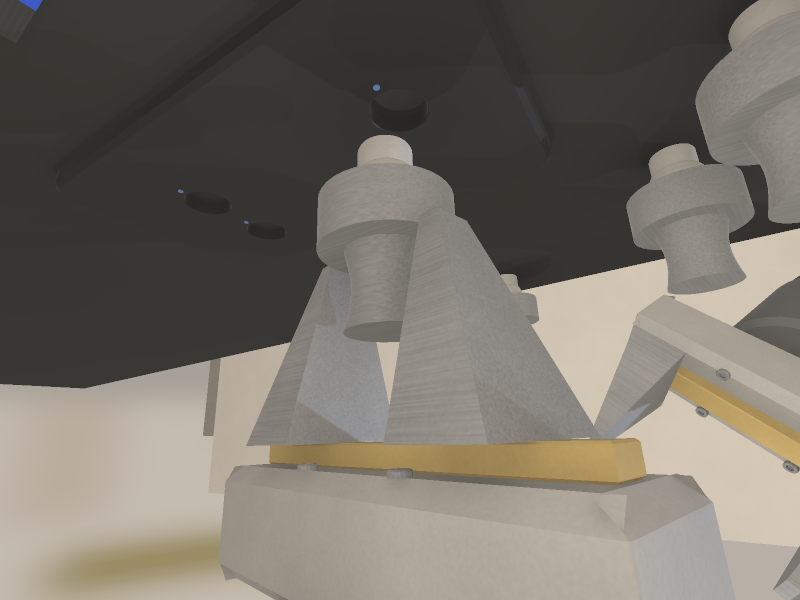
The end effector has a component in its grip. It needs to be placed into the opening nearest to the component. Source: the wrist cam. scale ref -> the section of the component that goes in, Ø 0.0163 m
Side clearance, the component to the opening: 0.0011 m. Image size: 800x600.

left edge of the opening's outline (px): [369, 113]
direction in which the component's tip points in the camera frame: [-0.03, -0.95, 0.30]
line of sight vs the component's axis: 53°
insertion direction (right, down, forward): [-0.03, -0.95, 0.30]
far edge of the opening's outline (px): [399, 132]
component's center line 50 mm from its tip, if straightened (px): [389, 312]
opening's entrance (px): [398, 112]

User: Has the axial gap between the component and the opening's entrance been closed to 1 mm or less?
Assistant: no
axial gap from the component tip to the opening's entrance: 16.2 mm
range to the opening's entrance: 14.6 cm

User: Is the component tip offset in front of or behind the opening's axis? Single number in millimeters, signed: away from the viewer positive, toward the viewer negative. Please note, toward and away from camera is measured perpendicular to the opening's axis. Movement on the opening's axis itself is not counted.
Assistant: -2.1

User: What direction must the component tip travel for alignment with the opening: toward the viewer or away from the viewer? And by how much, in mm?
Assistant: away, 2.1 mm

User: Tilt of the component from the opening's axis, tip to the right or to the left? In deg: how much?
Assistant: 0°
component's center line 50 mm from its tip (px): [389, 312]

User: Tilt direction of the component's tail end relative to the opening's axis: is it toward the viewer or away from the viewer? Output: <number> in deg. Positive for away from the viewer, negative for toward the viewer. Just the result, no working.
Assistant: 0
